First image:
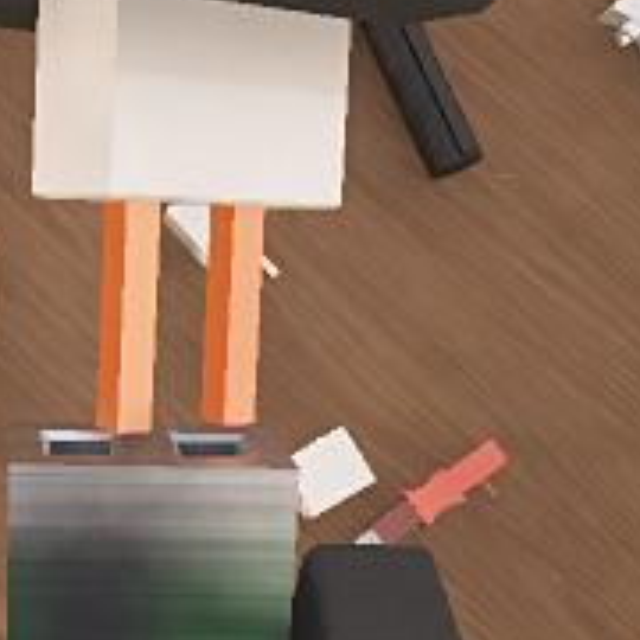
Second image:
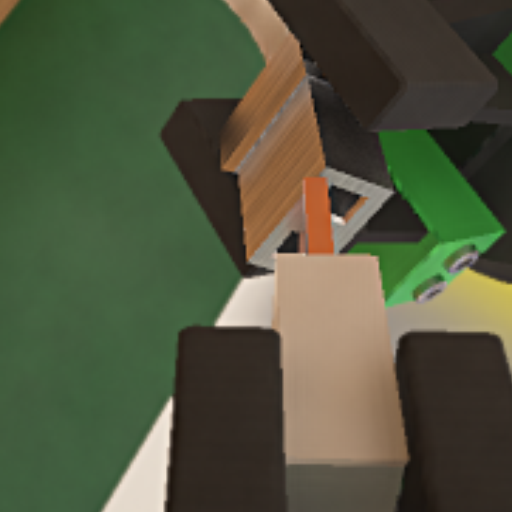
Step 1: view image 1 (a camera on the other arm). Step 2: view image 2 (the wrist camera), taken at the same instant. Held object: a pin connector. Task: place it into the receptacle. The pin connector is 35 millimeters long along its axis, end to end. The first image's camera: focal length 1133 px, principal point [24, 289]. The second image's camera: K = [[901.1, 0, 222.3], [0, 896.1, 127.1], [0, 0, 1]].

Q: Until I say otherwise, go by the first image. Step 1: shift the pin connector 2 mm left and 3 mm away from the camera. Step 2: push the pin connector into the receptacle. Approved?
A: Not yet. That move goes the wrong way. Swing the pin connector's back end 5.8° toward the camera, pivoting on its tip. Roll it 27.8° clockwise, as seen from its back end. Move the pin connector 2 mm left and 3 mm toward the camera. Then slide it straight in.

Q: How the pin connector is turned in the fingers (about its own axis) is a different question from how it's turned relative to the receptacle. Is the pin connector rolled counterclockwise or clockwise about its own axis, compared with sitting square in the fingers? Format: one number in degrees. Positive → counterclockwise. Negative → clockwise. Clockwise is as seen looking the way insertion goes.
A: 0.0

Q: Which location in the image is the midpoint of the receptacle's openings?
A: [146, 443]

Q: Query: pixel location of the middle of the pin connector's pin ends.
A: [176, 424]

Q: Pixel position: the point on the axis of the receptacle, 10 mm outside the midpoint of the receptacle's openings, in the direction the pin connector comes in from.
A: [153, 282]

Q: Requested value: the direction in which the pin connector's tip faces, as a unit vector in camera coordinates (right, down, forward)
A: [-0.04, 1.00, 0.07]

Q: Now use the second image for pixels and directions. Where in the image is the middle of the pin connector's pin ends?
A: [311, 213]

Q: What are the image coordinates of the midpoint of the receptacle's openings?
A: [318, 228]

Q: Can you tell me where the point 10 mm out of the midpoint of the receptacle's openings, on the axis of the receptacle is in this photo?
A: [331, 300]

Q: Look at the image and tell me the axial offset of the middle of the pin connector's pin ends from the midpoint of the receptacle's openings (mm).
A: 1

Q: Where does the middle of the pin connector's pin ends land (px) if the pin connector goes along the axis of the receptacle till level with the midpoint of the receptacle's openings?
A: [311, 210]

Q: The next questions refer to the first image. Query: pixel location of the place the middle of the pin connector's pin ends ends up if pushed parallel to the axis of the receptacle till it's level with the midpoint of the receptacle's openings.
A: [176, 433]

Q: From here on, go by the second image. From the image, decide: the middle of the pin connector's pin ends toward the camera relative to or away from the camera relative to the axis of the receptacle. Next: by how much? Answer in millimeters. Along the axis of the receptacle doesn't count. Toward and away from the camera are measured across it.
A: 3 mm toward

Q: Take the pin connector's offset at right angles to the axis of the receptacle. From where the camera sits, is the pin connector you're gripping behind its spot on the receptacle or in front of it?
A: In front
